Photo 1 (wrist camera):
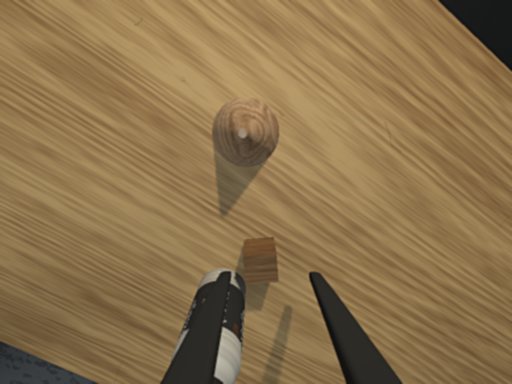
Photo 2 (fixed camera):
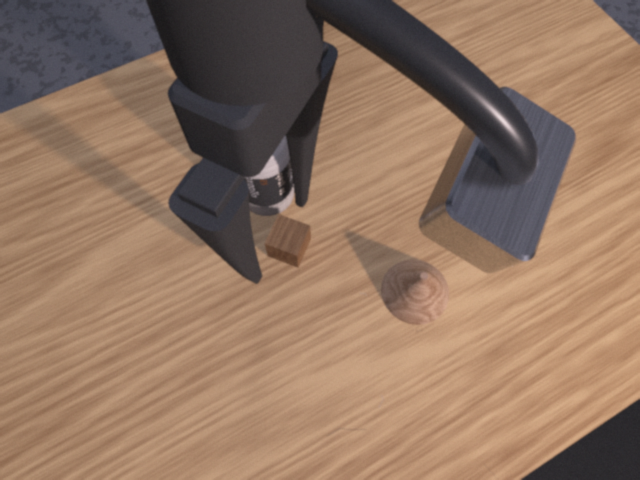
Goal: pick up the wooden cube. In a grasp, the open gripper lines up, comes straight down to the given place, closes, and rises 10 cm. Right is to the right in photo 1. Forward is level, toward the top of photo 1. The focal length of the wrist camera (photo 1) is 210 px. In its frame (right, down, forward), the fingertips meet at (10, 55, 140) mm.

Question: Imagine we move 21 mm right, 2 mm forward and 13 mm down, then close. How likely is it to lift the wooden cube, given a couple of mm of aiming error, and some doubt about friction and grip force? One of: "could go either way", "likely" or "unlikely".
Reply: unlikely

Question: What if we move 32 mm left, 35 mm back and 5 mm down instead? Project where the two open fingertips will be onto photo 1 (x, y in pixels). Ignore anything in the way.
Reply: (190, 310) and (260, 311)

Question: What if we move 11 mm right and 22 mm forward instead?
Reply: (247, 245) and (328, 246)
